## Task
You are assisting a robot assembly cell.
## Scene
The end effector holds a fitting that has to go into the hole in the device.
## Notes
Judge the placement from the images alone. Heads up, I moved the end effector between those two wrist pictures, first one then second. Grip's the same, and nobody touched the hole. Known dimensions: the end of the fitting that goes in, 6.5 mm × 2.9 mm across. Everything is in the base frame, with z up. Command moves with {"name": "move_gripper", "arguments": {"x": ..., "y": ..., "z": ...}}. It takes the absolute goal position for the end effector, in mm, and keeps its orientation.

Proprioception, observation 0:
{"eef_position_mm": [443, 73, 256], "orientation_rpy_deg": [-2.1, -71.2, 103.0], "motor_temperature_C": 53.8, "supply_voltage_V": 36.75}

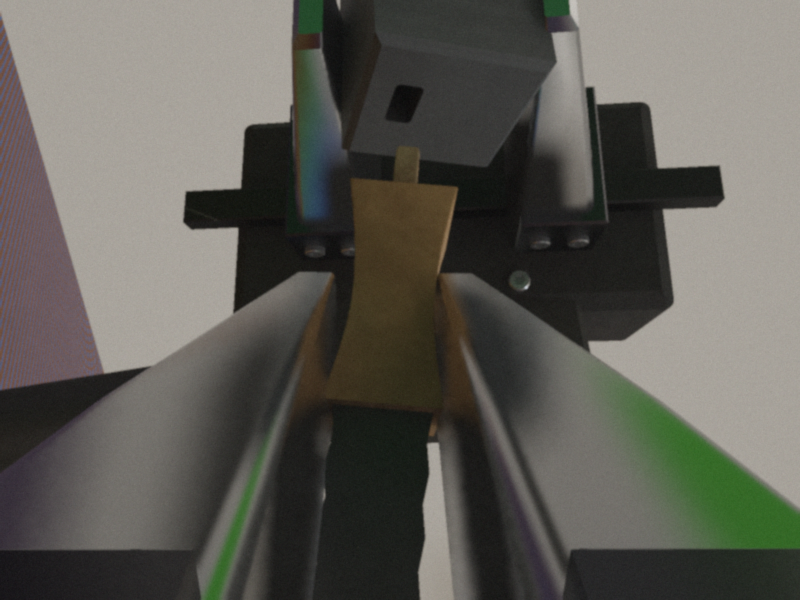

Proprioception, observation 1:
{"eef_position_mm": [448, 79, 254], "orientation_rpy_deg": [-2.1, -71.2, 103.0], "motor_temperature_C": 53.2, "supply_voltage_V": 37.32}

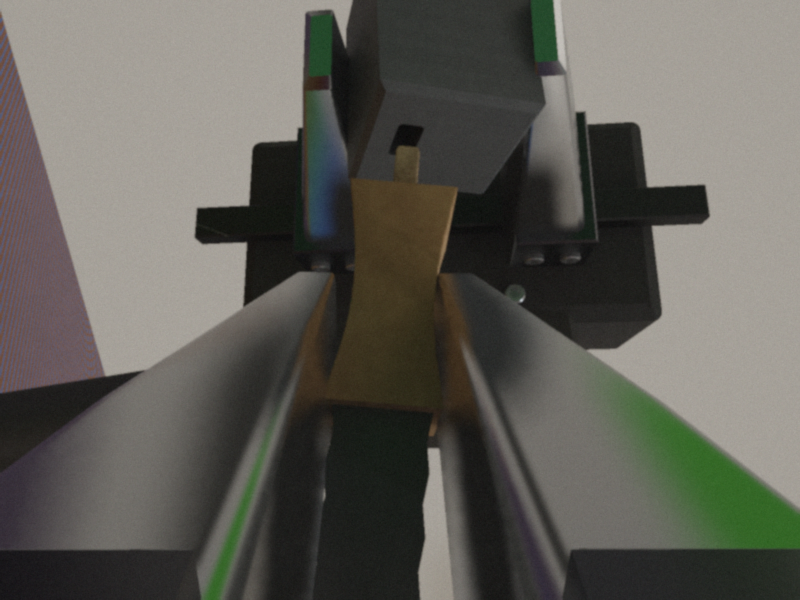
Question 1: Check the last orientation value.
[-2.1, -71.2, 103.0]
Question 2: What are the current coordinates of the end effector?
[448, 79, 254]
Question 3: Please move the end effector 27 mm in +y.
{"name": "move_gripper", "arguments": {"x": 448, "y": 106, "z": 254}}
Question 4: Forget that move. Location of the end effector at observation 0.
[443, 73, 256]
